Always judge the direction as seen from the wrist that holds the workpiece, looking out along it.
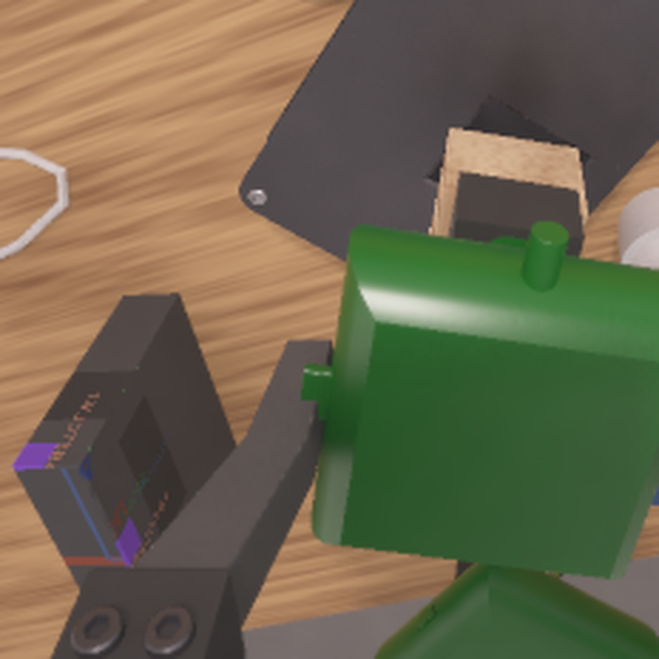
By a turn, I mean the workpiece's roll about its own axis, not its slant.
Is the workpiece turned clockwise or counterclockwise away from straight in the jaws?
clockwise
